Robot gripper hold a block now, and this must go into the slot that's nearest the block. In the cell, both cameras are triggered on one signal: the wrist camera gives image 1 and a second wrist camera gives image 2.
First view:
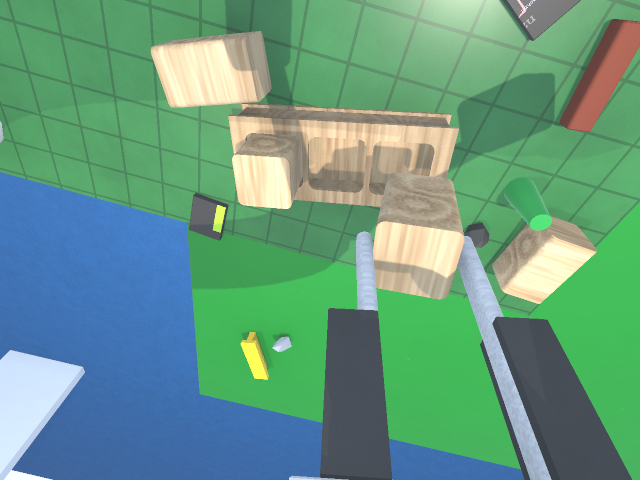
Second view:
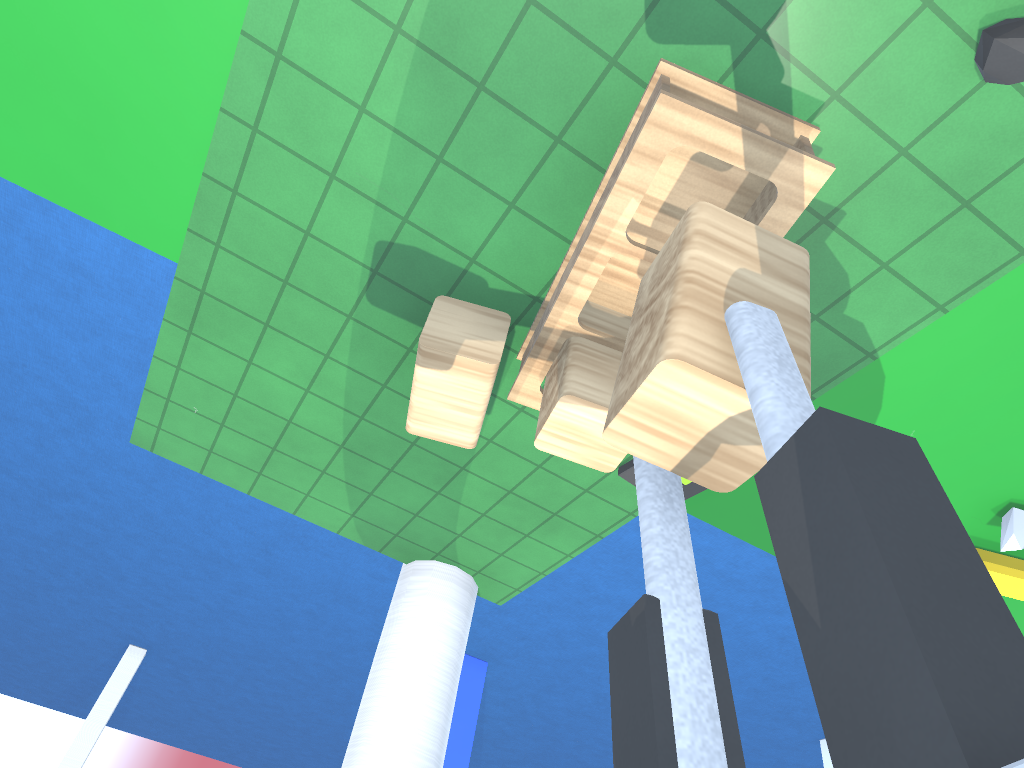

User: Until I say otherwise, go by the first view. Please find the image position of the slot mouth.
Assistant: [400, 170]

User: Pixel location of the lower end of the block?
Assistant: [415, 204]

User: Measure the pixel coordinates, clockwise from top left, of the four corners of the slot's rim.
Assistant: [373, 140], [436, 144], [424, 198], [368, 193]

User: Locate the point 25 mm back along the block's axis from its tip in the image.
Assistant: [414, 225]

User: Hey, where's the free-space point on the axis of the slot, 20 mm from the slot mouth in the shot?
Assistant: [401, 185]

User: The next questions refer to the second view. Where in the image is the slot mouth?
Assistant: [698, 214]

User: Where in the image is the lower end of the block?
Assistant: [719, 271]

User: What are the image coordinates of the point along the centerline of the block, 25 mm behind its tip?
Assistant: [712, 332]

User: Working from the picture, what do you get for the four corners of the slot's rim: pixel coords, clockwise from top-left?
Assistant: [674, 140], [785, 187], [719, 279], [619, 239]

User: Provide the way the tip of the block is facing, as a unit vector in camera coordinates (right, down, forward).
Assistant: [0.27, -0.72, 0.64]

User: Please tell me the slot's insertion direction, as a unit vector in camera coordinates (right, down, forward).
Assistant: [0.15, -0.69, 0.71]

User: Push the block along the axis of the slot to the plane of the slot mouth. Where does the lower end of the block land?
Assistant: [712, 199]

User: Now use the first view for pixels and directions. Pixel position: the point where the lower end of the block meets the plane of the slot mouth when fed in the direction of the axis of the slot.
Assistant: [410, 172]

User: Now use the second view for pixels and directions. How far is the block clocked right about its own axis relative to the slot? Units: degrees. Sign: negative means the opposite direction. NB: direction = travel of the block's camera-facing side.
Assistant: 0

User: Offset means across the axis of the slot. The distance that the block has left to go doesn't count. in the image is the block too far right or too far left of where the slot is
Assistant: too far right

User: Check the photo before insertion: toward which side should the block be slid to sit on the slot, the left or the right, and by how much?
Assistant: The left, 4.6 mm

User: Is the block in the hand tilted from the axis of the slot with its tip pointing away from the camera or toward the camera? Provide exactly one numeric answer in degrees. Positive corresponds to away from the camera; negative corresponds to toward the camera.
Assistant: -2

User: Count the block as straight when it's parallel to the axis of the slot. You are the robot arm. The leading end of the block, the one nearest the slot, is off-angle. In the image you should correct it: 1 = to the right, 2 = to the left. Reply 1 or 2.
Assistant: 2

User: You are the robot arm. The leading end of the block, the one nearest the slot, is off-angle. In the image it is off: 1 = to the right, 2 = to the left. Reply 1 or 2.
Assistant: 1

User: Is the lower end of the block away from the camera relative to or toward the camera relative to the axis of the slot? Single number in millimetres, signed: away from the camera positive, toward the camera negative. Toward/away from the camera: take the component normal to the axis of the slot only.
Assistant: -4.8

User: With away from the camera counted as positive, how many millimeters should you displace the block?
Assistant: 4.8 mm
